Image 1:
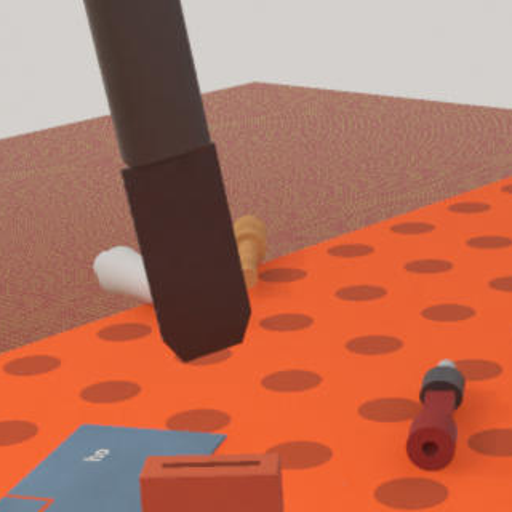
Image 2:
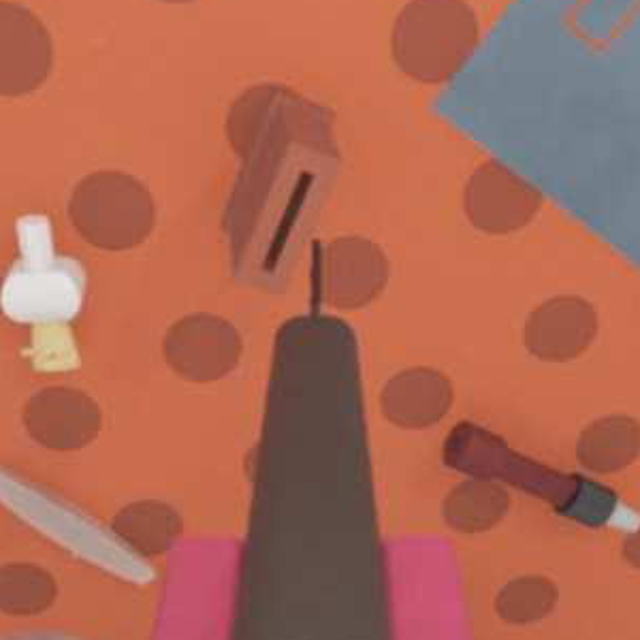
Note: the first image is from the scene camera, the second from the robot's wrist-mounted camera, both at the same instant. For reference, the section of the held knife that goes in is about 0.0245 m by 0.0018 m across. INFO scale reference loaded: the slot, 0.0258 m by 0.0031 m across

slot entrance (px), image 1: [210, 464]
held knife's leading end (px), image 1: [213, 352]
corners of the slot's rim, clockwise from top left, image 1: [162, 463], [260, 460], [259, 465], [160, 468]
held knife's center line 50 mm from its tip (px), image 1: [172, 177]
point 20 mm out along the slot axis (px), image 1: [205, 392]
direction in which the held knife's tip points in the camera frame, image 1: [0.19, 0.92, 0.34]
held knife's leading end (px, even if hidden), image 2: [316, 289]
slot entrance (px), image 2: [286, 222]
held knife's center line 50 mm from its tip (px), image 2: [315, 367]
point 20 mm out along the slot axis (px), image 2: [293, 256]
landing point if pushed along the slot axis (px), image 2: [304, 237]
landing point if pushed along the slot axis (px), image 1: [220, 455]
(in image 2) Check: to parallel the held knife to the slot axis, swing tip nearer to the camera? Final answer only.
yes
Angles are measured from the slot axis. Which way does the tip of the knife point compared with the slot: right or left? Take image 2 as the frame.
Right
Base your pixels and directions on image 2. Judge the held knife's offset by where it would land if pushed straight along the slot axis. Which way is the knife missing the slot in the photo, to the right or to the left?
It's missing it to the right.
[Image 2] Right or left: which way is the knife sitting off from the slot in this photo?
right
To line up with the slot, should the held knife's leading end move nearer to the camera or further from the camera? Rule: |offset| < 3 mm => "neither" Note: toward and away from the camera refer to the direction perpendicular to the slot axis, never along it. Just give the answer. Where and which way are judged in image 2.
nearer
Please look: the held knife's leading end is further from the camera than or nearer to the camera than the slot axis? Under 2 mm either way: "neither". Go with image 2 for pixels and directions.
further
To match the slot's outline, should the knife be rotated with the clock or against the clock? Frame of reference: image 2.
with
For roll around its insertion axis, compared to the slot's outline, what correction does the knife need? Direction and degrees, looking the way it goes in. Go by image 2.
Clockwise 22.7°
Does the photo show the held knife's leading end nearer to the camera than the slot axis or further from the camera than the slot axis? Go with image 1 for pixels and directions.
further
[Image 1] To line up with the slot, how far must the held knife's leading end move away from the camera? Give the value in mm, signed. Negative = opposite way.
-4.9
